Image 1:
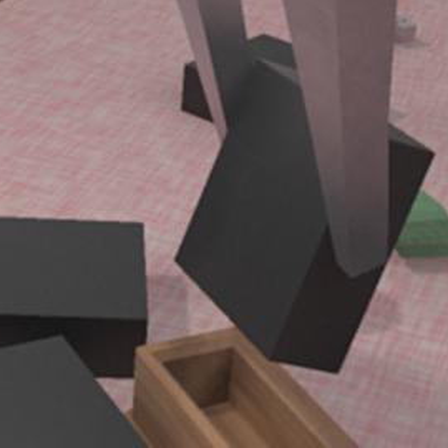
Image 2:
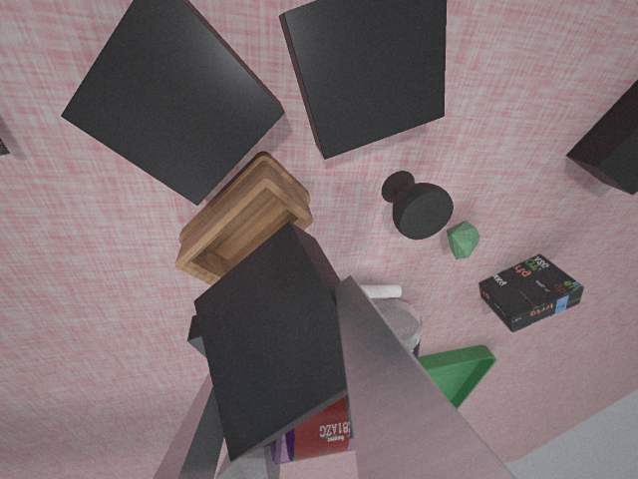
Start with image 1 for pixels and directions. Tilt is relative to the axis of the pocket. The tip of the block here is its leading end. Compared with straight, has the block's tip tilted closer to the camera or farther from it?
Closer to the camera.
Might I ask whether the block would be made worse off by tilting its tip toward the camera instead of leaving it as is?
Yes
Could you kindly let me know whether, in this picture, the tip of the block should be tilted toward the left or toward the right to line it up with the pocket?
The tip should be tilted toward the right.
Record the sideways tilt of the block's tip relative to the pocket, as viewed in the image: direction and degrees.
Left, 16.8°
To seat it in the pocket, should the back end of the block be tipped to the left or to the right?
left
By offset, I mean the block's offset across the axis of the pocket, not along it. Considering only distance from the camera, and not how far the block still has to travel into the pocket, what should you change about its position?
Move it closer to the camera
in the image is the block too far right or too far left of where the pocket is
too far left
